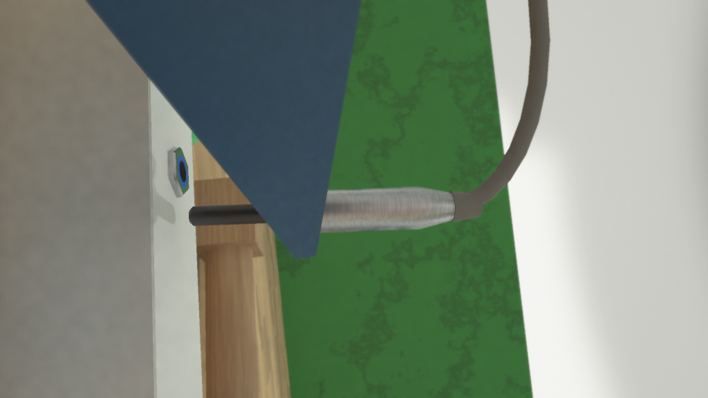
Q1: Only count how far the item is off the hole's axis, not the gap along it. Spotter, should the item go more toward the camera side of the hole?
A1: No

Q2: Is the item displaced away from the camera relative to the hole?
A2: No

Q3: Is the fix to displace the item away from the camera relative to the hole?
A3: Yes

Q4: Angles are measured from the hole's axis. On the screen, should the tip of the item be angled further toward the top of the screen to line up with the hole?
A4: No

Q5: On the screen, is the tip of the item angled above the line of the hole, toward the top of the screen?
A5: Yes

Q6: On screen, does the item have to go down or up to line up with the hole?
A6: Up

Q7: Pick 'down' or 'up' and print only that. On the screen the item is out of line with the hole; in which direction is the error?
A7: down

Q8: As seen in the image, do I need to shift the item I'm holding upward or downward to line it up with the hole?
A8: upward
